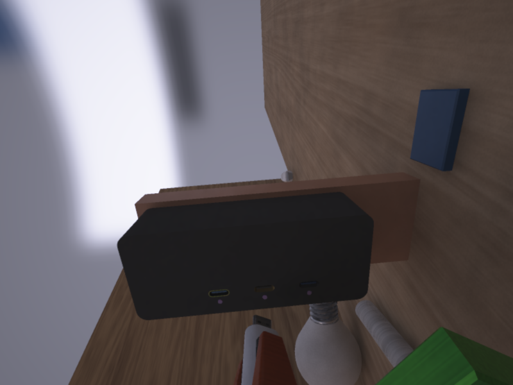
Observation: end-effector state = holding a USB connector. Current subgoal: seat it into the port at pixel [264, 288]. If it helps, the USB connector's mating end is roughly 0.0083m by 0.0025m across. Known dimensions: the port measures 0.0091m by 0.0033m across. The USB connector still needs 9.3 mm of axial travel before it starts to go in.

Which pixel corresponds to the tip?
[262, 318]

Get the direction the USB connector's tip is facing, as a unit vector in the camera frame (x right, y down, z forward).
[0.01, -0.40, 0.92]

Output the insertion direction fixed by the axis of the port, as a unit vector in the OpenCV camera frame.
[-0.06, -0.34, 0.94]

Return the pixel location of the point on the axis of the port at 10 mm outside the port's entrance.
[266, 305]

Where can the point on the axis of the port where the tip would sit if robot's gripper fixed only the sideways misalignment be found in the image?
[266, 303]

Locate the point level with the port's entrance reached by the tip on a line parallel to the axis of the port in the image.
[260, 302]

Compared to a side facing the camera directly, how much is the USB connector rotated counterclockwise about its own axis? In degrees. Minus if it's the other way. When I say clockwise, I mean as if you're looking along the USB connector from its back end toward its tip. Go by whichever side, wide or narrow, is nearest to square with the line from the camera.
-24.2

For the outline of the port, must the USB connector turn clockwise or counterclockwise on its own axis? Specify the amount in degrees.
counterclockwise, 27.7°

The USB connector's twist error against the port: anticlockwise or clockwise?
The twist error is clockwise.

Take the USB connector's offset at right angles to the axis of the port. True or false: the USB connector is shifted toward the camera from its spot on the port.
False

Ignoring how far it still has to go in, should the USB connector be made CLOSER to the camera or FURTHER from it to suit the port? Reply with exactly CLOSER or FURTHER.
CLOSER

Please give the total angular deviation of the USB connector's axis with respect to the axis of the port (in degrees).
5.5°
